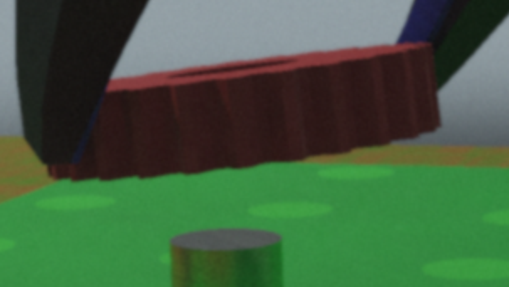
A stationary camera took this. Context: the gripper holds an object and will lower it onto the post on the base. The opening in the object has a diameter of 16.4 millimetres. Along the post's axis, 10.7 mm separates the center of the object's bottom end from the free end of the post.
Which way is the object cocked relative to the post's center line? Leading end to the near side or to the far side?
near side
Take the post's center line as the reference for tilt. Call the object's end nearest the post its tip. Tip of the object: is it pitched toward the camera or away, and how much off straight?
Toward, 3°
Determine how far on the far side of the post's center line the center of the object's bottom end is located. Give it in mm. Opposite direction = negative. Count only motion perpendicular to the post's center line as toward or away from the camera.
1.4
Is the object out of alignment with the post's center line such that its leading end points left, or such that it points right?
right
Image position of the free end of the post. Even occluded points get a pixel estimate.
(225, 238)
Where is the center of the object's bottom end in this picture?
(243, 149)
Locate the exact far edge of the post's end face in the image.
(225, 228)
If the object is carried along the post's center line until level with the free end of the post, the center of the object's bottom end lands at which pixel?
(246, 235)
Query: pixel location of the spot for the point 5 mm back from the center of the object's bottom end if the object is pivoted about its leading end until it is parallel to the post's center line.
(242, 109)
